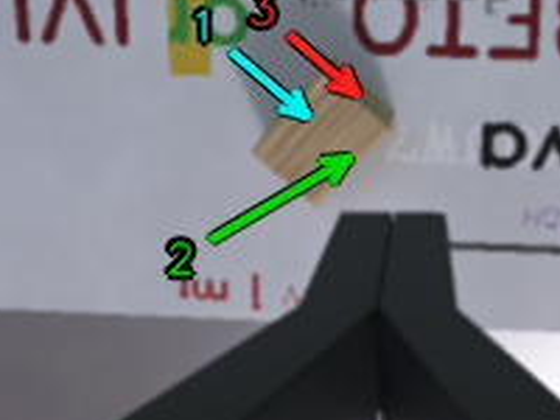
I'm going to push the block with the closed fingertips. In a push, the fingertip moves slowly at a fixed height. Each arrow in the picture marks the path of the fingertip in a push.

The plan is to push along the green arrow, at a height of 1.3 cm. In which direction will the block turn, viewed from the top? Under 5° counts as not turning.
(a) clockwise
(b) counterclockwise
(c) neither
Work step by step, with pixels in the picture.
The push goes from (212, 238) to (347, 159).
In the picture, it goes mostly right.
The center of mass is at (325, 131).
The push's line passes below the center of mass.
Pushing right, below the center of mass, turns it counterclockwise.
Answer: b
